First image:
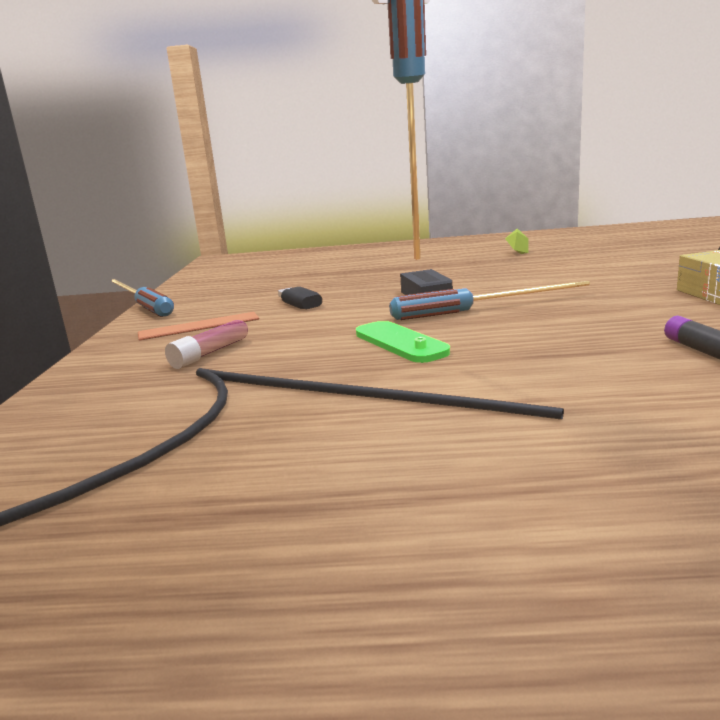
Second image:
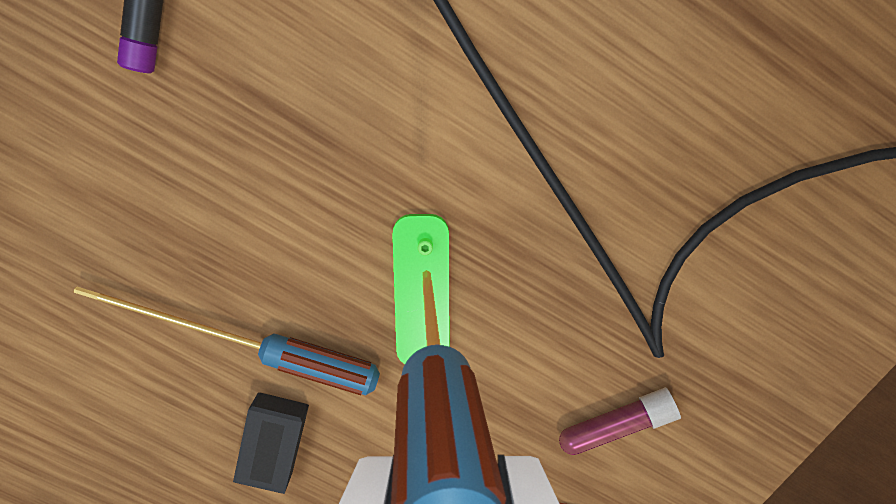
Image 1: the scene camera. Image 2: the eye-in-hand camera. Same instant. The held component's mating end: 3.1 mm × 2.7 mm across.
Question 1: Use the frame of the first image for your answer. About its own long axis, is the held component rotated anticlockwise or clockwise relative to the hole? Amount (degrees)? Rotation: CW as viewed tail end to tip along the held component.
Hard to tell from this view: somewhere between 17° clockwise and 15° anticlockwise. A closer look or another angle would help.
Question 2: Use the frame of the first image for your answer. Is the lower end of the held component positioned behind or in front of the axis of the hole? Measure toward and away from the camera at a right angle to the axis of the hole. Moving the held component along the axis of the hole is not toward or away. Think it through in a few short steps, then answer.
The first image: tip at [417, 258], hole at [420, 338]
The second image: tip at [426, 274], hole at [425, 248]
Let g be the gap along the axis, d the offset away from the first image's camera, and s the offset to the right in the first image
s ≈ 0.7 mm
In the first image it looks 38.9 mm out along the axis: 0.95 g + 0.32 d = 38.9
In the second image it looks 8.5 mm out along the axis: 0.3 g + 0.85 d - 0.44 s = 8.5
Solving: g = 42.5 mm, d = -4.6 mm
So: in front
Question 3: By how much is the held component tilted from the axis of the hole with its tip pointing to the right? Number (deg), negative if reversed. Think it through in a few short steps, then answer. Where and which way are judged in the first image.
Tip at [417, 258]
50 mm back along its center line: [412, 152]
If it were straight, that would be at [411, 151]
The difference has a component of 0.7 px to the right
At about 2.2 px/mm, that's 0.7 / 2.2 = 0.3 mm
Its tail end leans asin(0.3 / 50) = 0° that way
So: 0
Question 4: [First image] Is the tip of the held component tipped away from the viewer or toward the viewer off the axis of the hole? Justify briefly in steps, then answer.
If it were straight, the held component would be seen about 78° from end-on
It's seen about 72° from end-on
Its tail end leans 78 - 72 = 6° toward the viewer, so its tip points away from the viewer
So: away
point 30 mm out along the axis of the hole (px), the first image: [417, 281]
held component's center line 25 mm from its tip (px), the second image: [428, 295]
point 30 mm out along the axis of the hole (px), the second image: [422, 273]
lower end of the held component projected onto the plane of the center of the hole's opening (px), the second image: [430, 238]
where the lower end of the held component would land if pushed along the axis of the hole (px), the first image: [421, 341]
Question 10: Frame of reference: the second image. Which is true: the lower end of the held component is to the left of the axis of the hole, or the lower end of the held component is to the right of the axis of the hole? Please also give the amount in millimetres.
right, 1.6 mm
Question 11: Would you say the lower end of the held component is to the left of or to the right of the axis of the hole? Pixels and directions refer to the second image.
right
